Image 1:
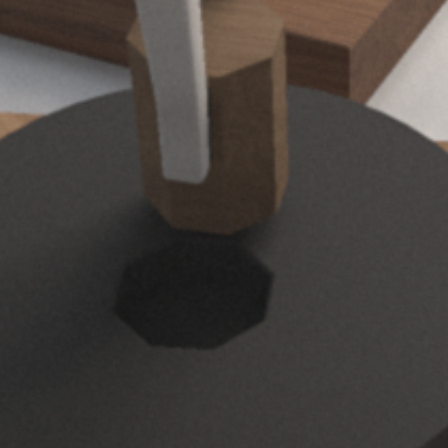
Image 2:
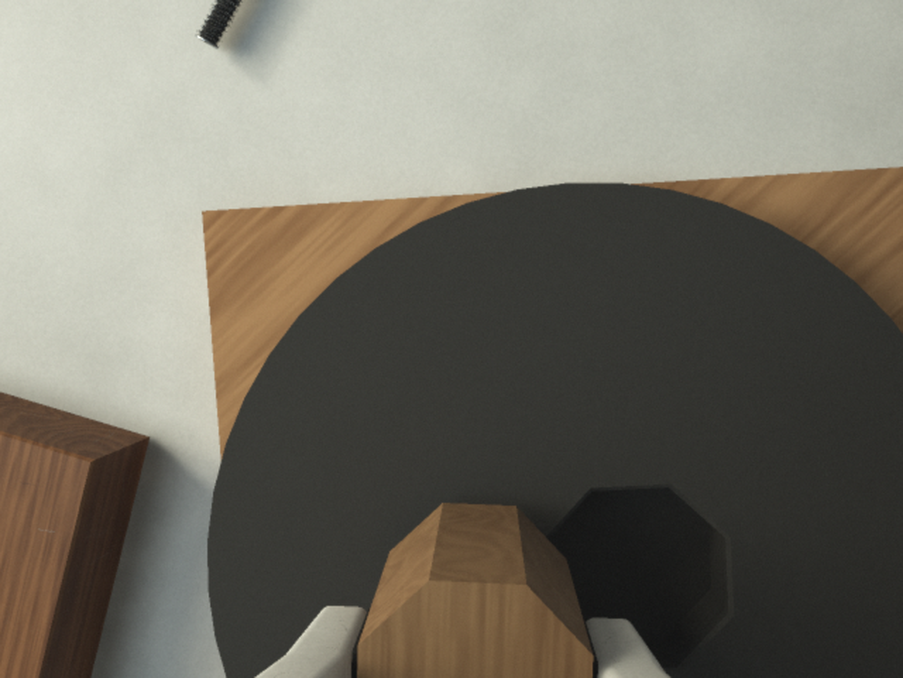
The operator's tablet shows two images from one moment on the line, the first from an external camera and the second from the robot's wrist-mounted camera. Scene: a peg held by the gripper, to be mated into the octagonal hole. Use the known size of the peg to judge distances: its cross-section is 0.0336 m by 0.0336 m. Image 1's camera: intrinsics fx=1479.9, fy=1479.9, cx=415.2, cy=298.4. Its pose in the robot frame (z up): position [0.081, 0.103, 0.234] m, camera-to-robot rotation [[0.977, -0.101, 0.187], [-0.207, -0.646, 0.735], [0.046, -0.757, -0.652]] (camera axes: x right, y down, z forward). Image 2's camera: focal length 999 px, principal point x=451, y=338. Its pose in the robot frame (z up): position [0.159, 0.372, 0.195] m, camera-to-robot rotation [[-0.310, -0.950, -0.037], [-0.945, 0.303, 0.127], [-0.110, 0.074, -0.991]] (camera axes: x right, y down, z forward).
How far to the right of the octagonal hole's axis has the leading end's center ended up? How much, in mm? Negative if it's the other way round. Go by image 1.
8

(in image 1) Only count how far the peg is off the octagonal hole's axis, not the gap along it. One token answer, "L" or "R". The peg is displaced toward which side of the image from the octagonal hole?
R

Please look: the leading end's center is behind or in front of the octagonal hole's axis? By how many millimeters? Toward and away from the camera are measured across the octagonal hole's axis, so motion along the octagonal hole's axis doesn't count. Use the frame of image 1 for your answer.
Behind, 30 mm

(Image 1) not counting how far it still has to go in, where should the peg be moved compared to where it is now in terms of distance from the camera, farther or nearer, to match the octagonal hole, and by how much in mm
nearer, 30 mm

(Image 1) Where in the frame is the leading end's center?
x=217, y=186

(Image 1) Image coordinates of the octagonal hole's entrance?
x=193, y=291

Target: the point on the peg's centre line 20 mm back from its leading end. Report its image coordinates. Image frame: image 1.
x=212, y=124

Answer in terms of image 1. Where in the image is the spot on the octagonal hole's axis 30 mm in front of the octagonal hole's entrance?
x=184, y=197

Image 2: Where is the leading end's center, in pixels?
x=476, y=591

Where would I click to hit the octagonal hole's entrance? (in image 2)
x=635, y=581

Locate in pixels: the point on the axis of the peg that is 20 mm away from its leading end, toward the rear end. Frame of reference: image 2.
x=475, y=629

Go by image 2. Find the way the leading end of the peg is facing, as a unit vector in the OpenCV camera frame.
[0.03, -0.07, 1.00]

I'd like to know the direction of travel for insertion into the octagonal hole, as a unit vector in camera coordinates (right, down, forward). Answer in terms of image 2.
[0.03, -0.07, 1.00]

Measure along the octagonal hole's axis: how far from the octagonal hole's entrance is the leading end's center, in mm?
7 mm

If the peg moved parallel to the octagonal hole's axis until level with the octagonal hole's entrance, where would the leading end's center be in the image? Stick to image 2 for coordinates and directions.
x=476, y=580

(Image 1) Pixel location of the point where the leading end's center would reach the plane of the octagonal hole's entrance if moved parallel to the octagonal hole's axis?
x=218, y=206
